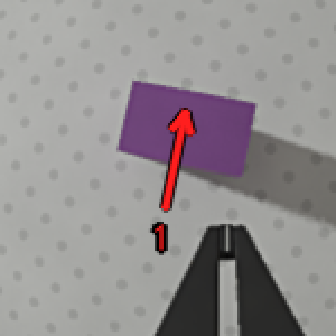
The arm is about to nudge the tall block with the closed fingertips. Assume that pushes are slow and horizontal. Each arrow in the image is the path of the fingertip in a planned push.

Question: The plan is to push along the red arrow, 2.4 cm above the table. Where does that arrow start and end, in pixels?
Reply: From (165, 207) to (185, 112)

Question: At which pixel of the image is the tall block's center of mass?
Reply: (193, 136)

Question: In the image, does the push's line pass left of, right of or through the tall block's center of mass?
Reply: Left of it

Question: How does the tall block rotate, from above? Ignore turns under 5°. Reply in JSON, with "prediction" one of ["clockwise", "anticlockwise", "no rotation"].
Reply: {"prediction": "clockwise"}
